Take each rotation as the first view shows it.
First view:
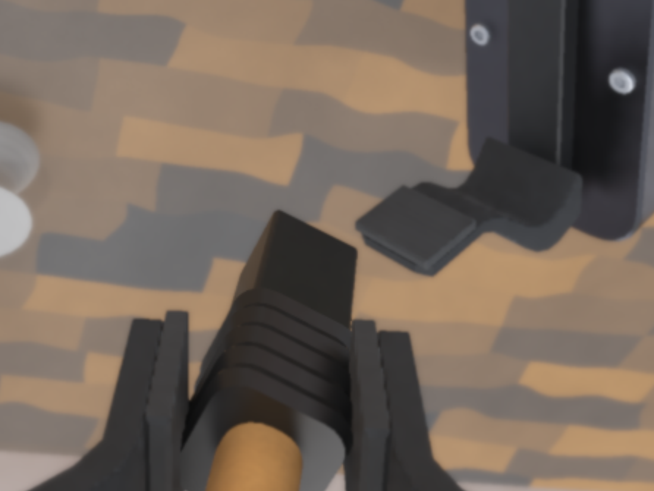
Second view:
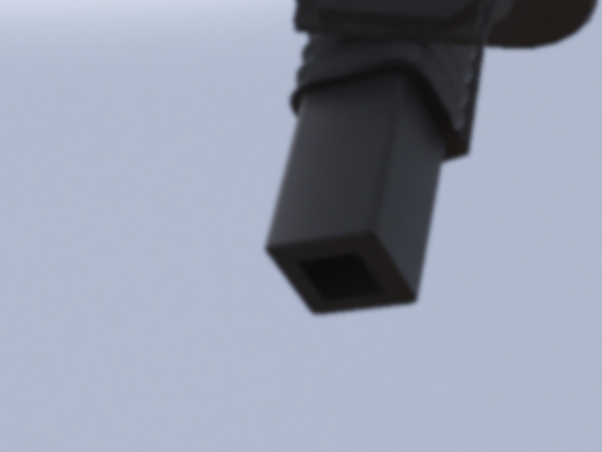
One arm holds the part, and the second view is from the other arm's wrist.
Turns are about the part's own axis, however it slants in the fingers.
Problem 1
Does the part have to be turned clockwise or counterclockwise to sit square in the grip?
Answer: counterclockwise

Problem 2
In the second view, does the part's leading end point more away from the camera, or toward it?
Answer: toward

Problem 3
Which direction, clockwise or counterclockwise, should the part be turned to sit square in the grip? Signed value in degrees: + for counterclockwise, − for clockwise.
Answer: 24
